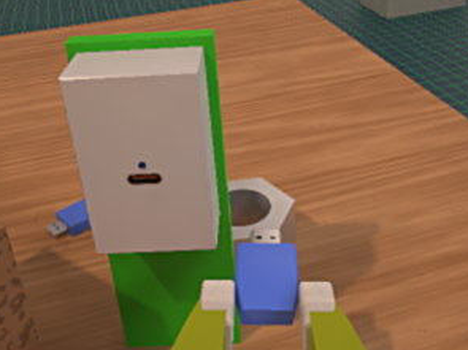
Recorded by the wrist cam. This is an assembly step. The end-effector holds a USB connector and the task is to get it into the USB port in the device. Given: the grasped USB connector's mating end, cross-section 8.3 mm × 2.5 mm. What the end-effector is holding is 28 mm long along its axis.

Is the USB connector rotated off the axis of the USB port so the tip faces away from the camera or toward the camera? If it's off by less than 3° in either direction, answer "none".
Toward
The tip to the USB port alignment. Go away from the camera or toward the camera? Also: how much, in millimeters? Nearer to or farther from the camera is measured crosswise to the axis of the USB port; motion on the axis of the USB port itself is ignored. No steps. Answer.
12.0 mm toward
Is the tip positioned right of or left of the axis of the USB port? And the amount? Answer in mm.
33.3 mm right
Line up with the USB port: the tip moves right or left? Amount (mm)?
33.3 mm left
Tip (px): (265, 232)
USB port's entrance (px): (144, 179)
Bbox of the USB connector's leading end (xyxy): [250, 228, 280, 236]
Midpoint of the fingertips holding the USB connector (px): (266, 294)
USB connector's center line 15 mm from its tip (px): (266, 275)
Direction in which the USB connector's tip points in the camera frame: [0.02, -0.49, 0.87]
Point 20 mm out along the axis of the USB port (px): (129, 228)
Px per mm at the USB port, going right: 3.9
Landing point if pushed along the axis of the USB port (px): (265, 229)
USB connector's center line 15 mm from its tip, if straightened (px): (266, 272)
